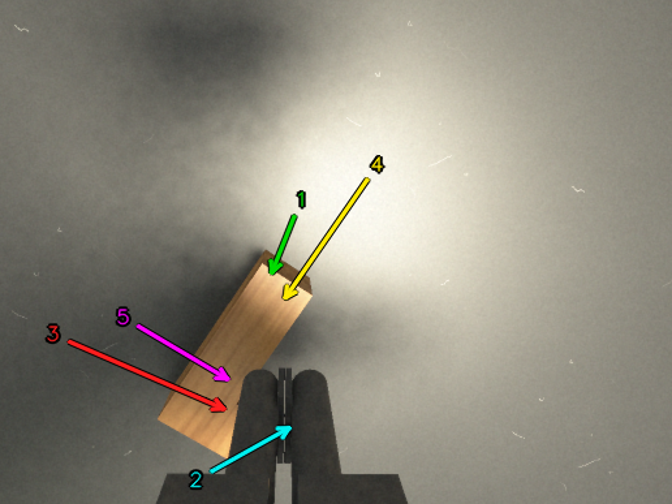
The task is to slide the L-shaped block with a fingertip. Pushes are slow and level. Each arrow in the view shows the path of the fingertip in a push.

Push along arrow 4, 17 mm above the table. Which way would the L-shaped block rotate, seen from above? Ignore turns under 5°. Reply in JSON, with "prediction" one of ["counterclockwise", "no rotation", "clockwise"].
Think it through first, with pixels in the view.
The push goes from (367, 179) to (285, 297).
In the view, it goes mostly down.
The center of mass is at (238, 362). Projected to the push's height, it's at (237, 367).
The push's line passes through the center of mass.
Pushing down, through the center of mass, slides it with almost no turn.
Answer: {"prediction": "no rotation"}
